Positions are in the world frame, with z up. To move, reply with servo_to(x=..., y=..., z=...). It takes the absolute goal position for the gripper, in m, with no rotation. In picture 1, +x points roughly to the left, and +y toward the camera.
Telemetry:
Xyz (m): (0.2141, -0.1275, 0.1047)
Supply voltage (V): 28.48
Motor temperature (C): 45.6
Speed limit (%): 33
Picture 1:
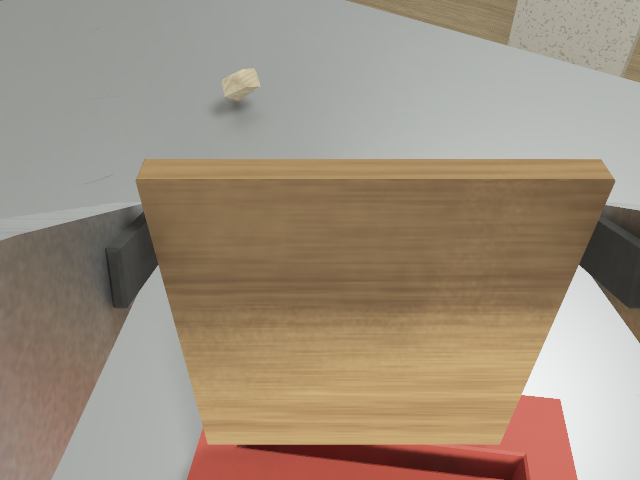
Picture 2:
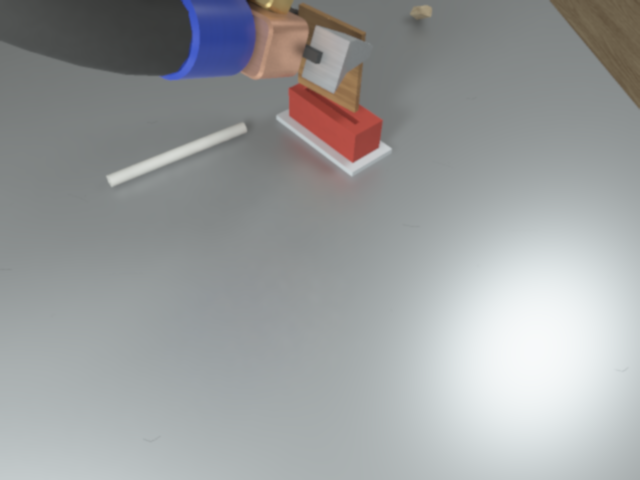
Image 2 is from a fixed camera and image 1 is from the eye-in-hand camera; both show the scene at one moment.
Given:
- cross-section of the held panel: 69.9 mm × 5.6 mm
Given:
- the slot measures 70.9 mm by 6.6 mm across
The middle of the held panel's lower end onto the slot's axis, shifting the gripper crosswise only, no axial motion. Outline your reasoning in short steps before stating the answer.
Now at (0.2141, -0.1275, 0.1047)
Move by (-0.0067, 0.0006, 0.0000)
x: 0.2141 - 0.0067 = 0.2074
y: -0.1275 + 0.0006 = -0.1269
z: 0.1047 + 0.0000 = 0.1047
Answer: servo_to(x=0.2074, y=-0.1269, z=0.1047)
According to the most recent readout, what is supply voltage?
28.48 V
